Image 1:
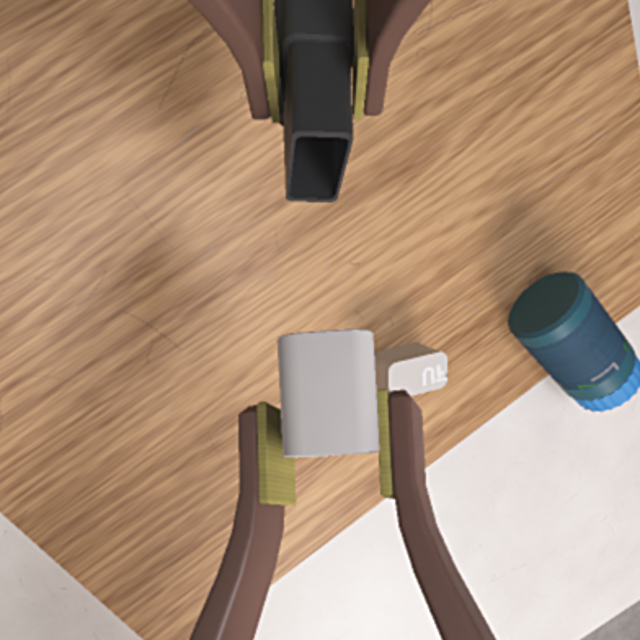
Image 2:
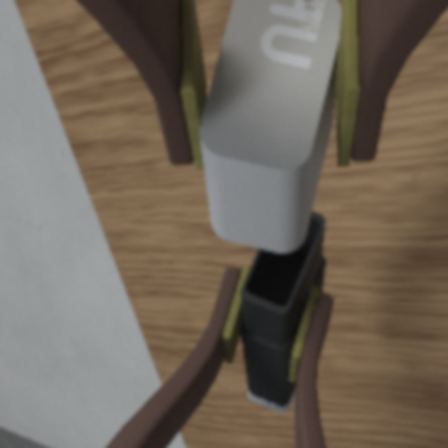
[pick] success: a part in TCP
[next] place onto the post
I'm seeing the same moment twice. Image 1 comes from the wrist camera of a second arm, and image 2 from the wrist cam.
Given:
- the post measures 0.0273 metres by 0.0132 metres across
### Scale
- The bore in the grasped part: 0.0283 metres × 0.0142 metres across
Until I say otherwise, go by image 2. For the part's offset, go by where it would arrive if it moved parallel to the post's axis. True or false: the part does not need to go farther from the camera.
False

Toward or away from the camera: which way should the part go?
Away from the camera

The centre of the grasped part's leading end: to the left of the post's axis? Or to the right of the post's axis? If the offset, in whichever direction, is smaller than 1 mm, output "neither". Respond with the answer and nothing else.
Left

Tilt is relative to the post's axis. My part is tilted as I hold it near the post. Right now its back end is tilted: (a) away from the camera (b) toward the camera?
a

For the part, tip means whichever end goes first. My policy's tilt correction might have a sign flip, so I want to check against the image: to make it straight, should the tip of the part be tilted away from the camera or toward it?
The tip should be tilted away from the camera.

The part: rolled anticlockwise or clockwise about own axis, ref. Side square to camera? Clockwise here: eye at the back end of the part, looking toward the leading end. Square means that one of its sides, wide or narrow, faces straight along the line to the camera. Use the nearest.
Clockwise

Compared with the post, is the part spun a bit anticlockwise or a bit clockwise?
anticlockwise

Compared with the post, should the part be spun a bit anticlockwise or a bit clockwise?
clockwise

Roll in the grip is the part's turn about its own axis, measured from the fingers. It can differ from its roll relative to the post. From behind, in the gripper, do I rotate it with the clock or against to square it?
against

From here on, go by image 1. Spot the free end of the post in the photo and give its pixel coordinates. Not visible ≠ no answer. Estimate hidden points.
(316, 170)

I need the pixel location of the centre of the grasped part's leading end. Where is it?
(327, 347)

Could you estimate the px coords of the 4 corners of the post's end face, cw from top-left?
(292, 130), (355, 132), (336, 202), (285, 201)

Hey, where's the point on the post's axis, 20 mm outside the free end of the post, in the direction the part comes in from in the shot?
(320, 253)

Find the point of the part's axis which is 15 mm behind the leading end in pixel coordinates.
(331, 417)

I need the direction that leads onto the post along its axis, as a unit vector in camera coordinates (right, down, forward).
[-0.04, -0.99, 0.10]

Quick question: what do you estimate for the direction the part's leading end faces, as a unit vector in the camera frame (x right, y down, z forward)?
[-0.05, -1.00, 0.02]

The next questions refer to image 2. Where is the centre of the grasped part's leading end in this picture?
(272, 170)

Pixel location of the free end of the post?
(283, 256)

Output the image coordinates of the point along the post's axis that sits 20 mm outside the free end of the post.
(283, 212)

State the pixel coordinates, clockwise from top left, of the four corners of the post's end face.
(280, 197), (328, 217), (285, 316), (237, 295)

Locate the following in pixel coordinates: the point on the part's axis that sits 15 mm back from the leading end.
(272, 110)

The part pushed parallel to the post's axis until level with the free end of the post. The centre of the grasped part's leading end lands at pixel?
(274, 277)

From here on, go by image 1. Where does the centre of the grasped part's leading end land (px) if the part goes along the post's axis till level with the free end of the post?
(319, 155)

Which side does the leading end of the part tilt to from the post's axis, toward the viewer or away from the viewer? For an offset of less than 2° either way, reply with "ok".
Toward

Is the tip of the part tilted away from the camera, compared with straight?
No
